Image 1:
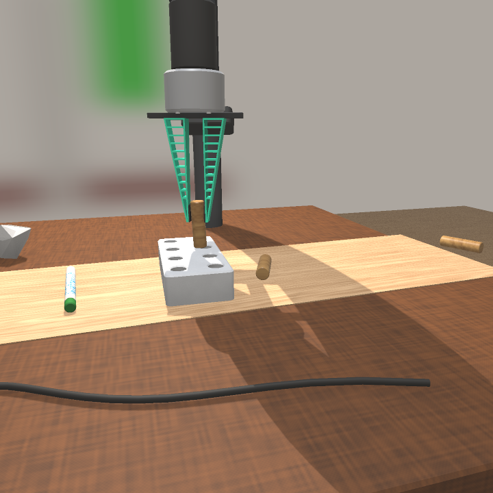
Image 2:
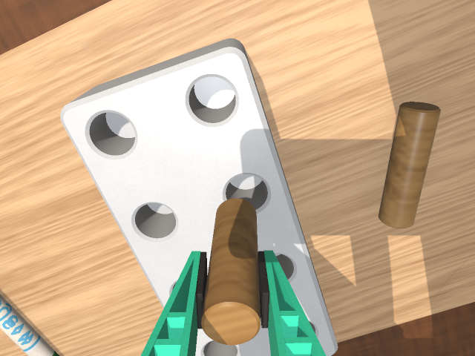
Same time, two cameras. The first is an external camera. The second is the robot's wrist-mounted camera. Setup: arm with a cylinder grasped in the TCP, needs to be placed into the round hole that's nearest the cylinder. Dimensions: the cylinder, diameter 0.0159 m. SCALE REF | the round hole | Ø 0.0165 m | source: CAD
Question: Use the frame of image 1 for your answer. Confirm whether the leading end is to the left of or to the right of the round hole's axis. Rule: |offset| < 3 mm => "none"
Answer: left
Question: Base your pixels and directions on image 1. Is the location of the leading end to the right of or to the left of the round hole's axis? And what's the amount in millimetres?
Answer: 5.5 mm left
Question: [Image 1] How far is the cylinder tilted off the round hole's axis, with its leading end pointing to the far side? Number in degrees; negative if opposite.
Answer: 1.6
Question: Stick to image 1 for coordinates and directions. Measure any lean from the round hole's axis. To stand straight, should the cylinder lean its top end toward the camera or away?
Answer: away
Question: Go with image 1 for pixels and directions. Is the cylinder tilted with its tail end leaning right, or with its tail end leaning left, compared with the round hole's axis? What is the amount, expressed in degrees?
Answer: 2.1° left
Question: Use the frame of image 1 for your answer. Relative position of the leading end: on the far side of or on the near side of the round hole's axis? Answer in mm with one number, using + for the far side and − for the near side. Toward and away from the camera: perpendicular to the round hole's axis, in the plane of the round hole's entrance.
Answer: -6.8
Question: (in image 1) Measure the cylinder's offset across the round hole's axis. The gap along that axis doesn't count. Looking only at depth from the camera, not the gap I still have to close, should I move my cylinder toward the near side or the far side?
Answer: Toward the far side.
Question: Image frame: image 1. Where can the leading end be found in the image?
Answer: x=200, y=246
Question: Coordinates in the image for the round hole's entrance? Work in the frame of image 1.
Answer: x=204, y=246
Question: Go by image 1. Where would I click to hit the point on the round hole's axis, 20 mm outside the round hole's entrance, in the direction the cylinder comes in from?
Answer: x=204, y=230
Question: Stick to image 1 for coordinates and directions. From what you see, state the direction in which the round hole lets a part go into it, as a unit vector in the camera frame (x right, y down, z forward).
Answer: [0.01, 0.96, 0.26]
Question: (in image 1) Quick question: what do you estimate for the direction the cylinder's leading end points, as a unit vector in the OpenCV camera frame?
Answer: [0.04, 0.96, 0.29]
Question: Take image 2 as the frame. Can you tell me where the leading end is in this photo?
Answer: x=236, y=214
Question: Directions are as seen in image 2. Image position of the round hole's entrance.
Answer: x=246, y=194
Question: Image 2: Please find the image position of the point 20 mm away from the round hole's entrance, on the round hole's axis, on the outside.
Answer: x=248, y=221
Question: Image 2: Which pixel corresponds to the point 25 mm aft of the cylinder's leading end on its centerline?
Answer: x=234, y=254
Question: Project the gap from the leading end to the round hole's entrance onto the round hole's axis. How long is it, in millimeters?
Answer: 2.0 mm
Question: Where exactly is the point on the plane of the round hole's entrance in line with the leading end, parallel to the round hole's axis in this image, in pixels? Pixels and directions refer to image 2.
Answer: x=236, y=212
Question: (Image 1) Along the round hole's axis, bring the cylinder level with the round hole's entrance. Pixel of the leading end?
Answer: x=200, y=248
